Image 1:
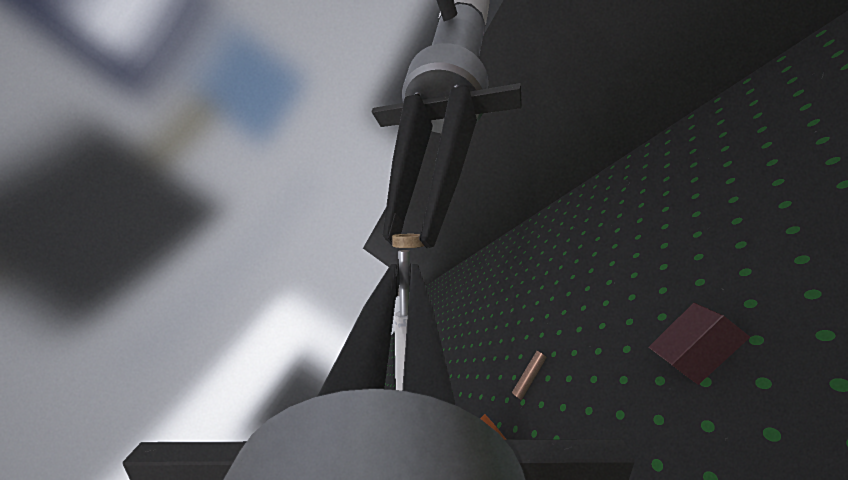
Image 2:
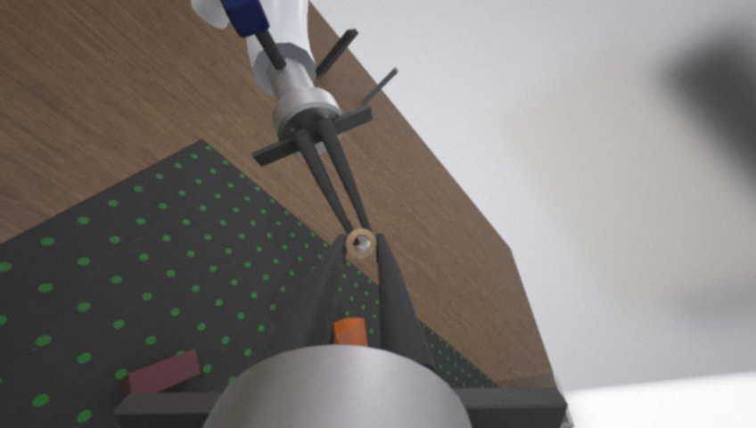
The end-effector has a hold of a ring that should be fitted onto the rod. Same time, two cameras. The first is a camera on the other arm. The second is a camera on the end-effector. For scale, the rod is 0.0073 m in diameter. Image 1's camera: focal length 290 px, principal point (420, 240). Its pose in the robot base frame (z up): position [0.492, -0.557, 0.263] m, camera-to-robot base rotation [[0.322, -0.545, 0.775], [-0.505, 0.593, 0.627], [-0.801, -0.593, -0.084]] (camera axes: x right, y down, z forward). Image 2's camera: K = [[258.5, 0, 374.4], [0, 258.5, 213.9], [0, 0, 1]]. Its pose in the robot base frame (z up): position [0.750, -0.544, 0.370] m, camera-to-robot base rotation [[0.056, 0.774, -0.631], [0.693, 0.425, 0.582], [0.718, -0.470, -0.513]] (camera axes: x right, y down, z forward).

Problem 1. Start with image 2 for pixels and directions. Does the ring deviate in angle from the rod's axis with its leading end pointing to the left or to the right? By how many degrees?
0 degrees
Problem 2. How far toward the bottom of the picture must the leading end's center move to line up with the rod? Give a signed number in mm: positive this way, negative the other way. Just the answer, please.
-7
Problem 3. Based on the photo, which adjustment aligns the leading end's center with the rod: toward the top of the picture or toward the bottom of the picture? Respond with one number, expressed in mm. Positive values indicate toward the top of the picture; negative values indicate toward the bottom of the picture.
7
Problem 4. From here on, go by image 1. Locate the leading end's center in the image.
(408, 245)
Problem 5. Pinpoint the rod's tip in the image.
(404, 250)
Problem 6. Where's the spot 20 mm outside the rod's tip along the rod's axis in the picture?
(403, 221)
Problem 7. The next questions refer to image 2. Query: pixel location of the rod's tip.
(361, 236)
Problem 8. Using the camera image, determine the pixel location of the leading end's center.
(361, 244)
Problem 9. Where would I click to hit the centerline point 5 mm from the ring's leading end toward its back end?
(361, 243)
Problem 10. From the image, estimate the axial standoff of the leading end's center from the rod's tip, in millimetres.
3 mm
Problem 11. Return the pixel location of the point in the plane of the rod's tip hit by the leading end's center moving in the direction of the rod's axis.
(361, 244)
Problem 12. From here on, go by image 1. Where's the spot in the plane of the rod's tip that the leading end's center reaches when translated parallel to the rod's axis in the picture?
(408, 249)
